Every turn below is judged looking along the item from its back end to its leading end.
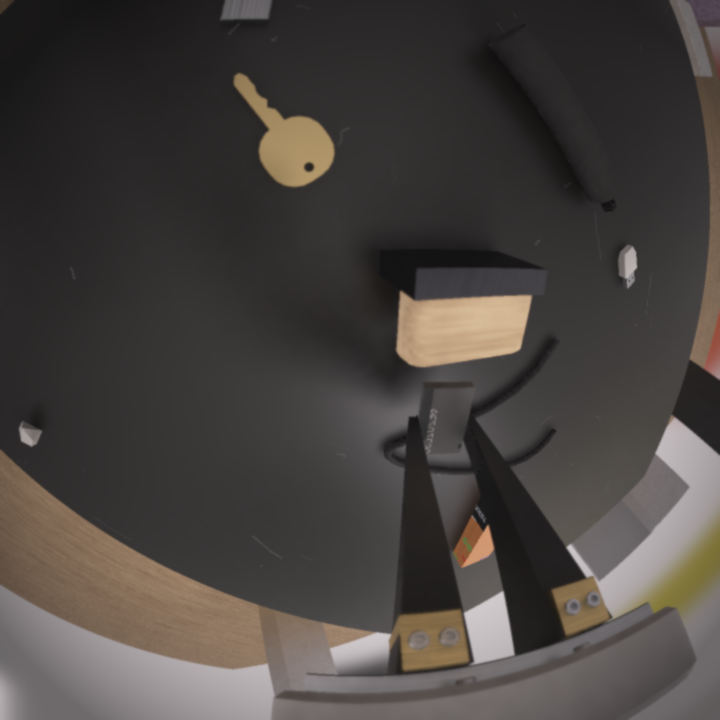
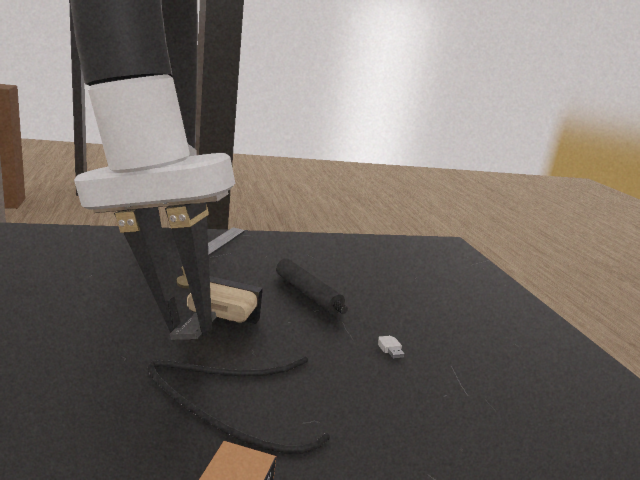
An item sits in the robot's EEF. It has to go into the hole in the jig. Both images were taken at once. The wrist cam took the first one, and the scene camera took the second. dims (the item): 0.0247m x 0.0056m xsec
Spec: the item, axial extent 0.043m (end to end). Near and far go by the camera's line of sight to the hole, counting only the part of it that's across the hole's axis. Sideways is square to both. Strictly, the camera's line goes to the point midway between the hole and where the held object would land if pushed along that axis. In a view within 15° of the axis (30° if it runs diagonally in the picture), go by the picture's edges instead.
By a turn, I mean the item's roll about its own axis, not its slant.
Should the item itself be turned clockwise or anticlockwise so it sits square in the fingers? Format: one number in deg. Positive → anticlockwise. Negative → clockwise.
0
